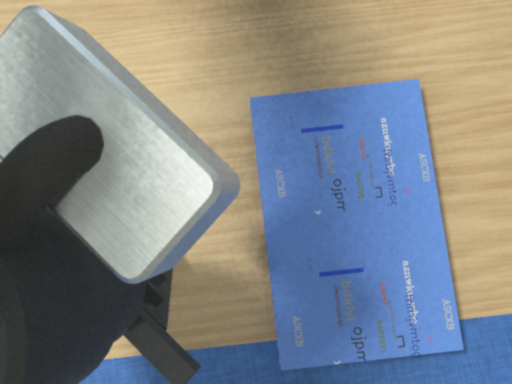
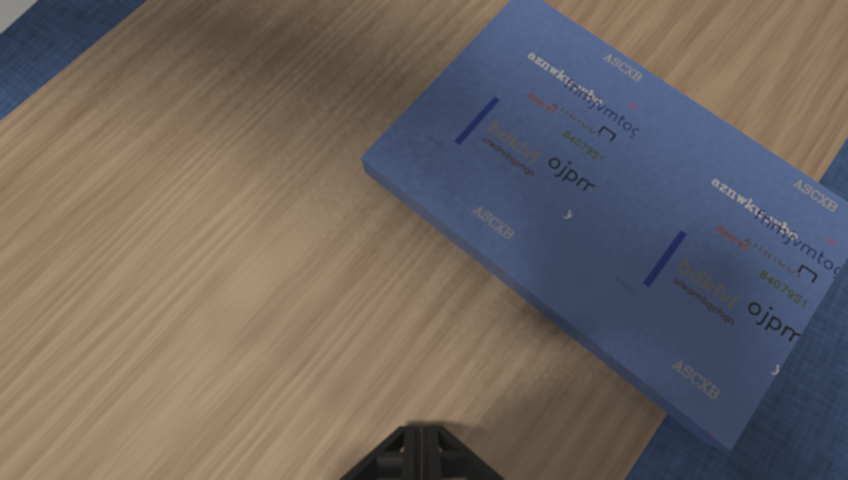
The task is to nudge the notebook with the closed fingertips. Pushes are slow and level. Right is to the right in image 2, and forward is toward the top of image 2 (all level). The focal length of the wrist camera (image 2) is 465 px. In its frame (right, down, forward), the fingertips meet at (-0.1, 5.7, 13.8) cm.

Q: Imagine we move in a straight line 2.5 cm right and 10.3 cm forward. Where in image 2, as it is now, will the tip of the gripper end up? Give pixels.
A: (491, 122)

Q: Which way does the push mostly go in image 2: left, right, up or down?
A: up

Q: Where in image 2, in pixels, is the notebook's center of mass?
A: (605, 193)

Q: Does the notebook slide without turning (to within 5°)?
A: No
